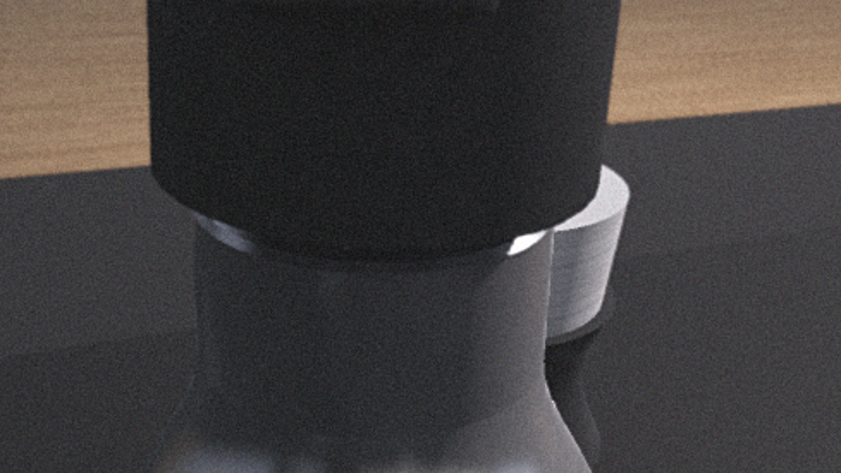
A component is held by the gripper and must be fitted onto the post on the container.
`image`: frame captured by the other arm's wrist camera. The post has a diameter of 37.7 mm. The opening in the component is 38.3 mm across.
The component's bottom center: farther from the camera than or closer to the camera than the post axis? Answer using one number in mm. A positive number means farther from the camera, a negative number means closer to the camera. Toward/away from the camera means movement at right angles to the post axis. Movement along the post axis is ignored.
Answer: -8.3
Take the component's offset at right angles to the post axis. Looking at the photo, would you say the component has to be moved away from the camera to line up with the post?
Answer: Yes
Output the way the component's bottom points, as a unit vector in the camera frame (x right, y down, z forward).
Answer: [-0.05, 0.94, 0.33]
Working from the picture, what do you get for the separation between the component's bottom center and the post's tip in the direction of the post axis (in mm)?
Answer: 6.1
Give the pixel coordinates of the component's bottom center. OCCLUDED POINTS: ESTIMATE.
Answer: (376, 162)
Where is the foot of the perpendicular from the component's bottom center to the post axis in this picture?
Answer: (376, 135)
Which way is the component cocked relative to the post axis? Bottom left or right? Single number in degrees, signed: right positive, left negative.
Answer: -1
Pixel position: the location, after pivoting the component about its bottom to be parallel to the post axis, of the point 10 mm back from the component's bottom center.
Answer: (378, 60)
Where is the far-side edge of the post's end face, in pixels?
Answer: (375, 138)
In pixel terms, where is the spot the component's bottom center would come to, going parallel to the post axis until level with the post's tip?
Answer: (374, 221)
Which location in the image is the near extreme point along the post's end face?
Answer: (372, 262)
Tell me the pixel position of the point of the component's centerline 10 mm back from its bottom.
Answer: (380, 60)
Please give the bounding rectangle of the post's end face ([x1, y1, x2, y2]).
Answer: [200, 138, 547, 262]
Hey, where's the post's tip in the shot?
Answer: (374, 191)
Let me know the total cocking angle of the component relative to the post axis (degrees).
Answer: 1
